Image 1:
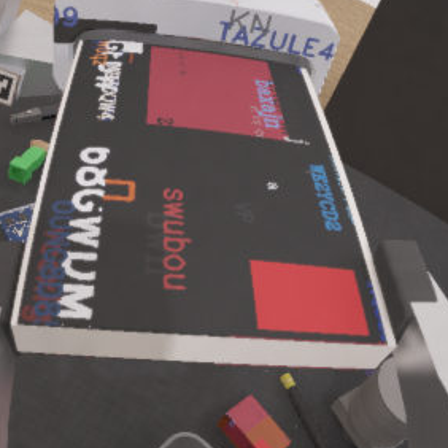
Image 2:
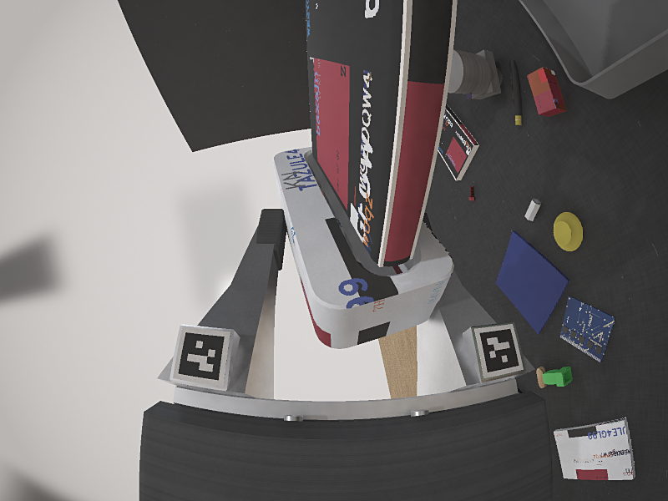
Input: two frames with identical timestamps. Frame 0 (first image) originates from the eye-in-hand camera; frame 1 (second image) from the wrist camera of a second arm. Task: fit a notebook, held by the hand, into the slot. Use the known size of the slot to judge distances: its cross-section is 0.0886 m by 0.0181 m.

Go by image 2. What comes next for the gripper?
It's lined up and straight, so guide it straight in.

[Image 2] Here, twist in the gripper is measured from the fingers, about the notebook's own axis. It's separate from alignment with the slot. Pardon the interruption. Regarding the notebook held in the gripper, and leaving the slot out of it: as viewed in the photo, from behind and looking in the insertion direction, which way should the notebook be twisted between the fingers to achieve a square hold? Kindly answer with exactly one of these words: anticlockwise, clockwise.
anticlockwise

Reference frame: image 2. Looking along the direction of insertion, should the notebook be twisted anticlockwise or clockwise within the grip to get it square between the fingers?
anticlockwise

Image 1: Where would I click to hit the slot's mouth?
[194, 63]

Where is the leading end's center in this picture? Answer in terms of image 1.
[192, 63]

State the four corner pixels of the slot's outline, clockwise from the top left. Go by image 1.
[73, 30], [316, 62], [302, 100], [72, 73]

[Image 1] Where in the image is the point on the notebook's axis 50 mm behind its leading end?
[197, 146]

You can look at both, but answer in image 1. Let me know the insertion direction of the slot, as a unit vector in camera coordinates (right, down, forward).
[-0.02, -0.84, 0.53]

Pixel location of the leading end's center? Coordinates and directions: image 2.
[349, 190]

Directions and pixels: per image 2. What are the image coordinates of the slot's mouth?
[348, 190]

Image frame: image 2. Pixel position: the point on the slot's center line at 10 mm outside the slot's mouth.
[349, 168]

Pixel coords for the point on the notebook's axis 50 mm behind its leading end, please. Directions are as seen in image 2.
[352, 61]

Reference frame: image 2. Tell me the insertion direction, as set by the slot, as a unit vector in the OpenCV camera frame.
[0.01, 0.71, 0.71]

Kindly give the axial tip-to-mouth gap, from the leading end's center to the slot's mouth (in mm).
0.3 mm

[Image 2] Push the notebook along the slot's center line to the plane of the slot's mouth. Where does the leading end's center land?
[349, 191]

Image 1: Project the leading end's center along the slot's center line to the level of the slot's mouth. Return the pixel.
[192, 63]
